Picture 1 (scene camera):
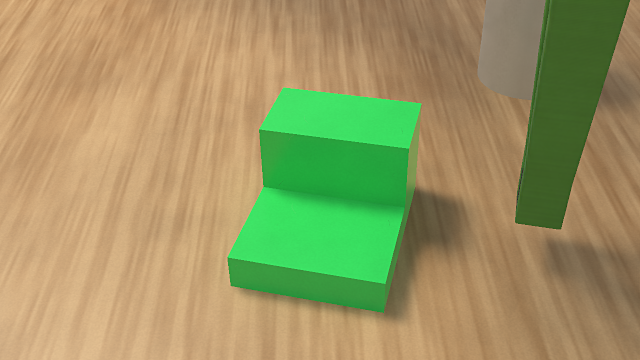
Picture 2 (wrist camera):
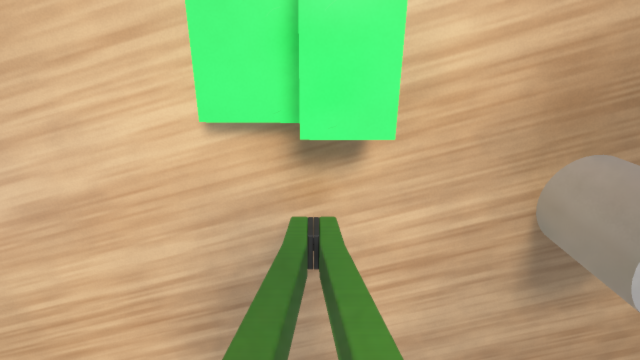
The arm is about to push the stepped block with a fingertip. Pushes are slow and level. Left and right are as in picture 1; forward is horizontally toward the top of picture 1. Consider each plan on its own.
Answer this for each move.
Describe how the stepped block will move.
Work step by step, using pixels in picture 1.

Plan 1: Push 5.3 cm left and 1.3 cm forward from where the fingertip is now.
Center of mass: (335, 185)
Path: (538, 209) to (391, 188)
The line of the push goes through the center of mass.
That leaves almost no lever to turn it.
Answer: It slides along with almost no turn.

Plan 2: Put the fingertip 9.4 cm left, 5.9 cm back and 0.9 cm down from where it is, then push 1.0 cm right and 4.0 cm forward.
Center of mass: (335, 185)
Path: (274, 355) to (308, 265)
The line of the push goes through the center of mass.
That leaves almost no lever to turn it.
Answer: It slides along with almost no turn.

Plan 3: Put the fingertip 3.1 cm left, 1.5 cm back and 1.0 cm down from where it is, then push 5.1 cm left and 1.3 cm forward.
Center of mass: (335, 185)
Path: (458, 258) to (317, 236)
Looking along the push, its line passes 2.2 cm left of the center of mass.
Pushing on the left turns it clockwise.
Answer: It slides, and turns clockwise by about 35° (seen from above).

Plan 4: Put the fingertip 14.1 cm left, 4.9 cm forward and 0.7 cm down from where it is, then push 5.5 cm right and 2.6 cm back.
Center of mass: (335, 185)
Path: (177, 152) to (306, 188)
Looking along the push, its line passes 0.1 cm right of the center of mass.
That leaves almost no lever to turn it.
Answer: It slides along with almost no turn.

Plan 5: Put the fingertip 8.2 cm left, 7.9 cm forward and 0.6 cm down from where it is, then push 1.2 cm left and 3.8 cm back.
Center of mass: (335, 185)
Path: (316, 112) to (287, 161)
Looking along the push, its line passes 2.5 cm right of the center of mass.
Pushing on the right turns it counterclockwise.
Answer: It slides, and turns counterclockwise by about 25° (seen from above).

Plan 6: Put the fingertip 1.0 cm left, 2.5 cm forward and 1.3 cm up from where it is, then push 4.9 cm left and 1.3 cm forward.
Center of mass: (335, 185)
Path: (503, 142) to (372, 126)
Looking along the push, its line passes 2.2 cm right of the center of mass.
Pushing on the right turns it counterclockwise.
Answer: It slides, and turns counterclockwise by about 20° (seen from above).

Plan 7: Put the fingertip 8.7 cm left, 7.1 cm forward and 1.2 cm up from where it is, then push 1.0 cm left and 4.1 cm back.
Center of mass: (335, 185)
Path: (304, 86) to (275, 140)
Looking along the push, its line passes 2.5 cm right of the center of mass.
Pushing on the right turns it counterclockwise.
Answer: It slides, and turns counterclockwise by about 30° (seen from above).

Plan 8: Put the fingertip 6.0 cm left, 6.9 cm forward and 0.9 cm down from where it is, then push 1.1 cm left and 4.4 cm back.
Center of mass: (335, 185)
Path: (364, 128) to (341, 188)
Looking along the push, its line passes 0.1 cm left of the center of mass.
That leaves almost no lever to turn it.
Answer: It slides along with almost no turn.
